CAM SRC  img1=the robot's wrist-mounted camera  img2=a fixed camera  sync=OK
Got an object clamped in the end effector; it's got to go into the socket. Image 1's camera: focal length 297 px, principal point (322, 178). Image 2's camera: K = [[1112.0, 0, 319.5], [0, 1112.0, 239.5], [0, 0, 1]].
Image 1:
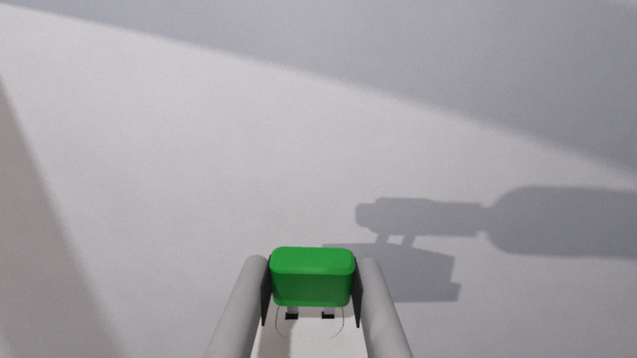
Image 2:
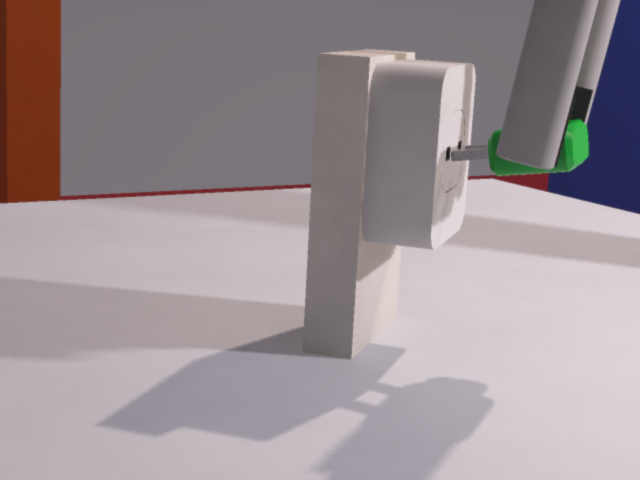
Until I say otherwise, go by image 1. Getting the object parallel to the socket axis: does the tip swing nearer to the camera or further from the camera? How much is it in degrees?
10° nearer
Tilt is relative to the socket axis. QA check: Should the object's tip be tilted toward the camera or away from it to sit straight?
The tip should be tilted 10° toward the camera.
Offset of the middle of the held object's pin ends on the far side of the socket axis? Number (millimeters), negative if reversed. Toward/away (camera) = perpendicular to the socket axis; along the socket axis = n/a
0.5
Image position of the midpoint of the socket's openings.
(309, 315)
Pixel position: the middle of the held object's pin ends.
(311, 311)
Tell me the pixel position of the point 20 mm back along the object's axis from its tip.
(311, 291)
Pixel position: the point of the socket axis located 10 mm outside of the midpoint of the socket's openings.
(309, 303)
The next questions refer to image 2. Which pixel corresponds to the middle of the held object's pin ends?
(459, 152)
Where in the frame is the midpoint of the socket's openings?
(453, 150)
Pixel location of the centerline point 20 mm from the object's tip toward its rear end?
(508, 149)
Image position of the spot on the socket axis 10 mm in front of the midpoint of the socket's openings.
(477, 153)
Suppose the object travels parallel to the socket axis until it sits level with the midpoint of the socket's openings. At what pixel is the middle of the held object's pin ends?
(453, 152)
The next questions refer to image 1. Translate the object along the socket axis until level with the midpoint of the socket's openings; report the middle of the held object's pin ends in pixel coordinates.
(311, 314)
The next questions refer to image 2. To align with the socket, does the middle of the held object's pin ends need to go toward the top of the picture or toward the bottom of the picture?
up
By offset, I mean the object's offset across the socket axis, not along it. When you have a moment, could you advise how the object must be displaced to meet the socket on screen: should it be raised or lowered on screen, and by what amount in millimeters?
Raised, 0.7 mm
